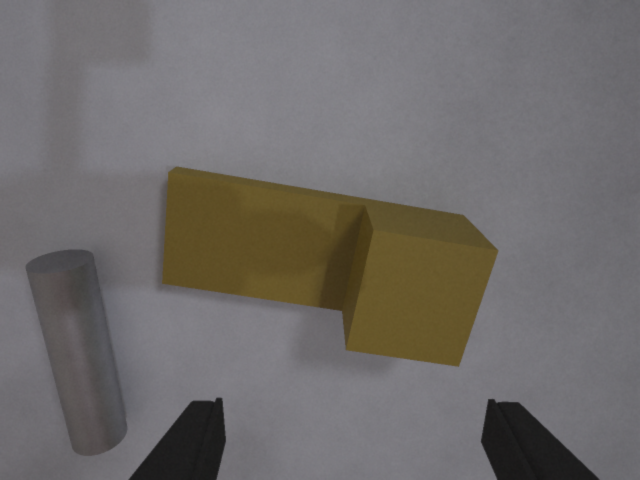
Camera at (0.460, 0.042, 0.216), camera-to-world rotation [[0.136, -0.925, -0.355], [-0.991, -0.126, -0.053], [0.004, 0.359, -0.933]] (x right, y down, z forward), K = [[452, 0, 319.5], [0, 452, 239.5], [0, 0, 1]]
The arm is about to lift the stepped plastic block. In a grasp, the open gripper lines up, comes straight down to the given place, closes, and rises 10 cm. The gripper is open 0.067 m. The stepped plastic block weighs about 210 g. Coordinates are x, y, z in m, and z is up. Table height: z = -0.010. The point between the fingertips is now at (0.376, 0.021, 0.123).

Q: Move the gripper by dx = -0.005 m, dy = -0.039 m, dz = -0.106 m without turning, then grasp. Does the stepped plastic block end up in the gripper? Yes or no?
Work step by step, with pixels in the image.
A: Open fingertips: (345, 275) and (483, 276)
Their height above the table: 0.027 m
Way in: clear.
The fingers overlap it by 0.022 m from their tips.
Width at the pads: 0.057 m
Once gripped, the pads press on it about 10° from head-on.
Weight: about 210 g
Center of mass: (359, 265), 0.023 m horizontally from the middle of where it's gripped
The pads can hold that.
Answer: Yes

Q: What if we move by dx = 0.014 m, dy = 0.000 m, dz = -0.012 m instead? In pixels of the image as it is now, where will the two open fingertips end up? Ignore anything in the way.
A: (236, 344) and (482, 345)

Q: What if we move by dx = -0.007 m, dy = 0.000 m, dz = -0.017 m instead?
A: (234, 396) and (457, 397)
